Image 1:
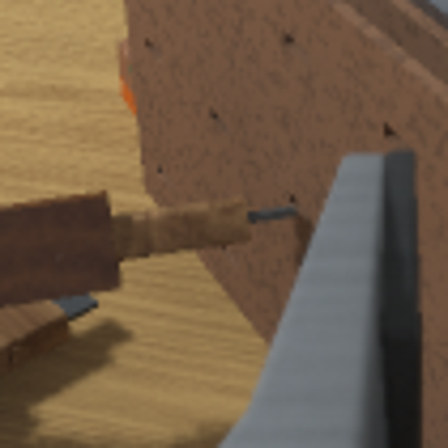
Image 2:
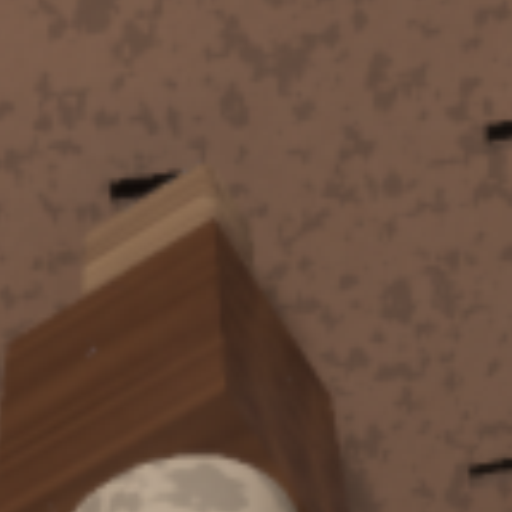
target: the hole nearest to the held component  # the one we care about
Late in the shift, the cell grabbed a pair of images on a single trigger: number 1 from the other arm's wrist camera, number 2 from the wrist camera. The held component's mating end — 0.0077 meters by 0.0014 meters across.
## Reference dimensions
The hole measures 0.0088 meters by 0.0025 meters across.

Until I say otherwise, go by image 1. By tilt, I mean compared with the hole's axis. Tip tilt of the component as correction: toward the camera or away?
As correction, the tip should be tilted 15° away from the camera.

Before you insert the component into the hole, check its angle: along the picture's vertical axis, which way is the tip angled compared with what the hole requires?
Down

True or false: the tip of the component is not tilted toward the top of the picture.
True
